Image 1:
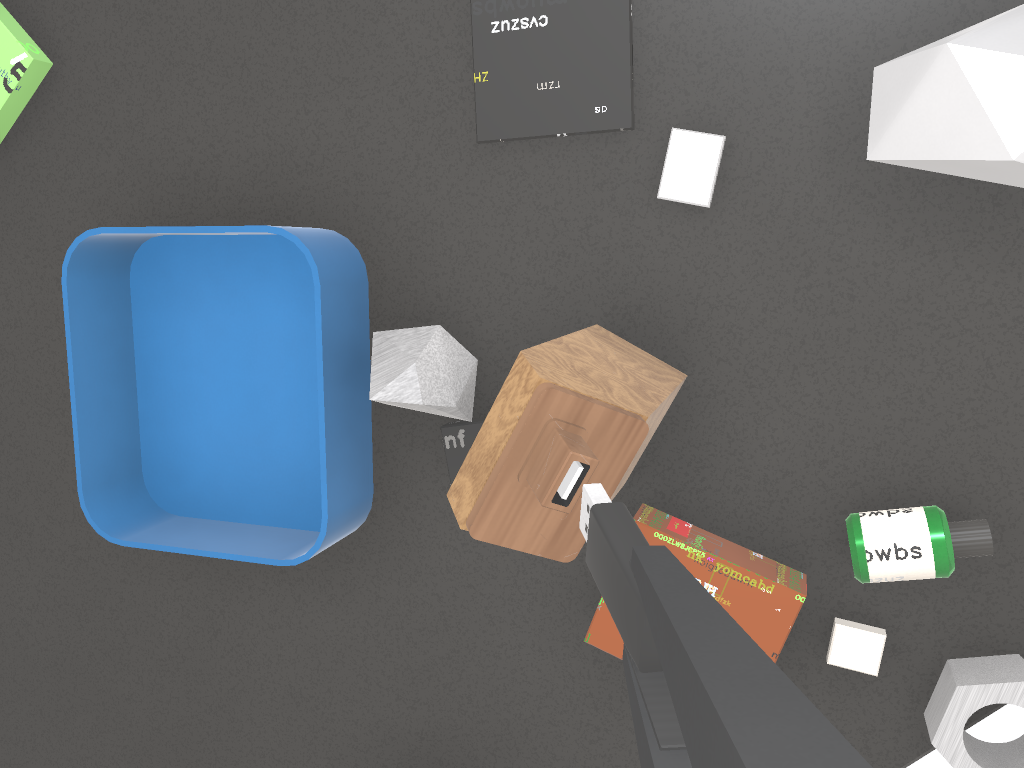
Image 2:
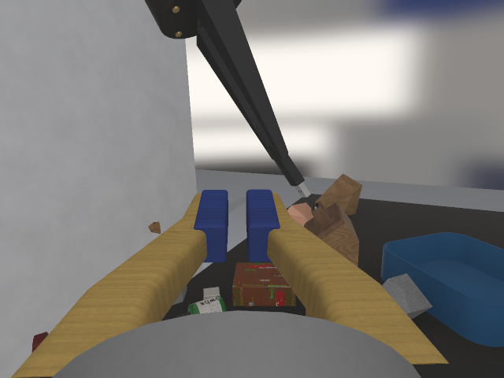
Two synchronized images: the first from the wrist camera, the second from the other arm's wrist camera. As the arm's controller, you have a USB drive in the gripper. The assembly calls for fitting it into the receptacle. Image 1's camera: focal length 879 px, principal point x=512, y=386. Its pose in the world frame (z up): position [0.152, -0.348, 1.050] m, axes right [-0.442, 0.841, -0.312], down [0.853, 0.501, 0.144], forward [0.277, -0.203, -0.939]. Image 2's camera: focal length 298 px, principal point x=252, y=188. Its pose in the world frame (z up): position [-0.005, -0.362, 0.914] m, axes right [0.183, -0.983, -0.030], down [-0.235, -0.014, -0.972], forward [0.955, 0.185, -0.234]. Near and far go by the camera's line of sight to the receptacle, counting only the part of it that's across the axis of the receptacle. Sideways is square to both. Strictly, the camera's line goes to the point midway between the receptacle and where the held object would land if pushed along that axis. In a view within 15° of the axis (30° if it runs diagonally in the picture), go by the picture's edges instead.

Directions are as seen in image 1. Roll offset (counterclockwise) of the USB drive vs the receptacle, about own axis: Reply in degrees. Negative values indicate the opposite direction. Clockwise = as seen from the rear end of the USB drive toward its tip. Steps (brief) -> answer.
Across its tip, its midline runs from x=580, y=506 to x=599, y=504
Matched to the receptacle, that would run from x=581, y=502 to x=597, y=508
So it's rolled about 24° counterclockwise
Answer: 24
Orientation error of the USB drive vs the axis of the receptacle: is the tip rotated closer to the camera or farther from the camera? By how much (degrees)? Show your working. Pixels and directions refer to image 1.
Tip at x=589, y=505
30 mm back along its center line: x=630, y=580
If it were straight, that would be at x=641, y=583
The difference has a component of 8.8 px closer to the camera
At about 3.51 px/mm, that's 8.8 / 3.51 = 2.5 mm
Its rear end leans asin(2.5 / 30) = 5° that way, so its tip points farther from the camera
Answer: 5° farther
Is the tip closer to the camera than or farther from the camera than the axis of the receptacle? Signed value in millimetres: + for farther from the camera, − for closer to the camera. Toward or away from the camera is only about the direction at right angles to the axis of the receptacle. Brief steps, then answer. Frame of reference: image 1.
Image 1: tip at x=589, y=505, receptacle at x=570, y=484
Image 2: tip at x=306, y=195, receptacle at x=315, y=206
Let g be the gap along the axis, d the offset away from image 1's camera, and s the offset to the right in image 1
s ≈ 1.1 mm
In image 1 it looks 6.6 mm out along the axis: 0.62 g + 0.79 d = 6.6
In image 2 it looks 11.1 mm out along the axis: 0.97 g + 0.17 d - 0.18 s = 11.1
Solving: g = 11.8 mm, d = -0.9 mm
Answer: -0.9
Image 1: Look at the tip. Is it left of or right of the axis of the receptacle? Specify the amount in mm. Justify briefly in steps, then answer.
Tip at x=589, y=505, receptacle at x=570, y=484
Gap along the axis ≈ 11.7 mm
Pushed straight in, it lands at x=573, y=479
Its miss has a component of 4.3 px right
Scale that way ≈ 4.03 px/mm
Offset = 4.3 / 4.03 = 1.1 mm
Answer: 1.1 mm right
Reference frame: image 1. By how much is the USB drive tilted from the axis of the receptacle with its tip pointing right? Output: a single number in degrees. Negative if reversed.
3
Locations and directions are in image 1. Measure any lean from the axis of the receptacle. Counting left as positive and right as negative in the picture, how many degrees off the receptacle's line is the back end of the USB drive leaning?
3°
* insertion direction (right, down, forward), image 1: [-0.28, -0.43, 0.86]
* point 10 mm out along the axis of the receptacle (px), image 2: x=307, y=197
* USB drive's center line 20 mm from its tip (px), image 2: x=292, y=174
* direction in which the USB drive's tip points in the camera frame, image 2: [0.56, 0.82, 0.10]
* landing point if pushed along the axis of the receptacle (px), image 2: x=315, y=207
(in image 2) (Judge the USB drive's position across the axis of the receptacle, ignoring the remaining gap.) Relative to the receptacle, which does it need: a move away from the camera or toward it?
away
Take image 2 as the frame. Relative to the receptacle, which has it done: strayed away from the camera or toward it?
toward
